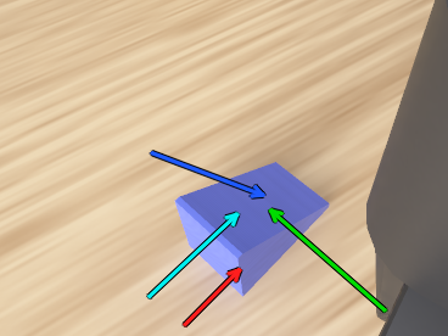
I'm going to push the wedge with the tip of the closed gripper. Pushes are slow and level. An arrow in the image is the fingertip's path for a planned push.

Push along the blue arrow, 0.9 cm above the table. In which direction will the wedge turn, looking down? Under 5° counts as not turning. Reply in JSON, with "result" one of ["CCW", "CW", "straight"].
{"result": "CW"}
